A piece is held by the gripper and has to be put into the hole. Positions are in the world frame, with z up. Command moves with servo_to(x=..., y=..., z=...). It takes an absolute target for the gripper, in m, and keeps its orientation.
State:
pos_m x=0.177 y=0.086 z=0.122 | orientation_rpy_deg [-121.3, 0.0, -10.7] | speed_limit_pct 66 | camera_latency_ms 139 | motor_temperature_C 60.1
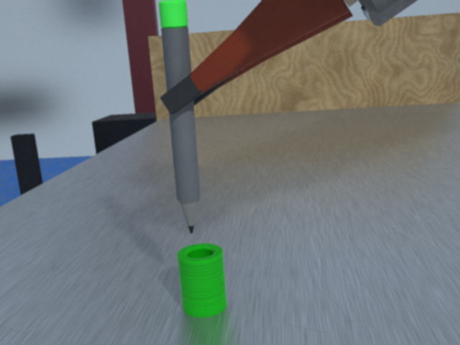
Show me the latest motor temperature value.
60.1 C
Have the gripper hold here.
servo_to(x=0.177, y=0.086, z=0.122)
